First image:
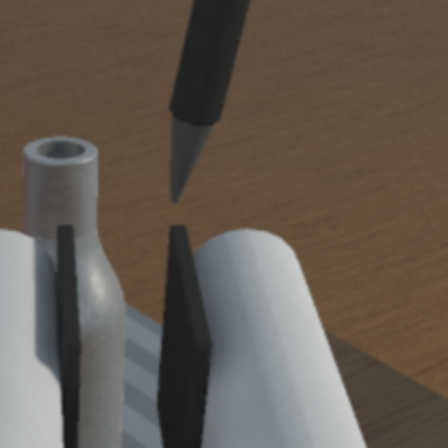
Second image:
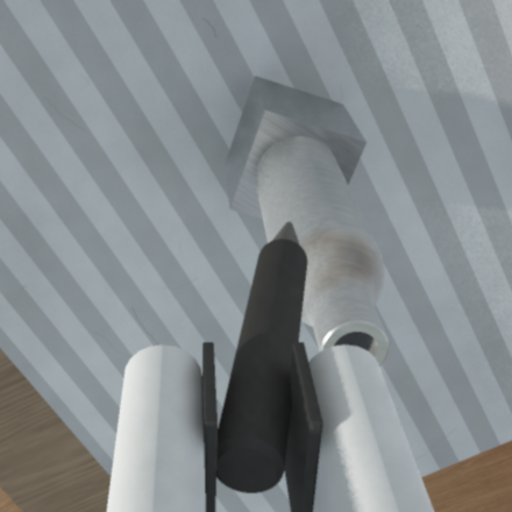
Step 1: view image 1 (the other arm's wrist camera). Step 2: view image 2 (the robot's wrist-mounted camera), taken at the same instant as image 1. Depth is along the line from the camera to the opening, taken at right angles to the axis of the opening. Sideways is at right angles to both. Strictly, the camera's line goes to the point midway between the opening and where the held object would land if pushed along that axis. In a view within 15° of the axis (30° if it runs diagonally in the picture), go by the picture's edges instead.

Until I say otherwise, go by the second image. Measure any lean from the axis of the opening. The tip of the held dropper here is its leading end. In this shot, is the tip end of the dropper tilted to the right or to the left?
It's tilted to the right.
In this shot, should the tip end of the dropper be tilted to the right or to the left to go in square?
It should be tilted to the left.
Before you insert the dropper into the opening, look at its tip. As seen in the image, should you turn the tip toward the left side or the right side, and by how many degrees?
The left side, 9.7 degrees
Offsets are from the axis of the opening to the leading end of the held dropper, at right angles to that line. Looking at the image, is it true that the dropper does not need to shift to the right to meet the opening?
No
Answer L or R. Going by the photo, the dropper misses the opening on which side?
L
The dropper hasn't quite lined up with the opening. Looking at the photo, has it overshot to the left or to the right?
It has overshot to the left.
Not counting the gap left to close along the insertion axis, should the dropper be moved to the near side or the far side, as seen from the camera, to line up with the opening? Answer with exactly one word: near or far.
far
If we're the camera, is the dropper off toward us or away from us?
toward us
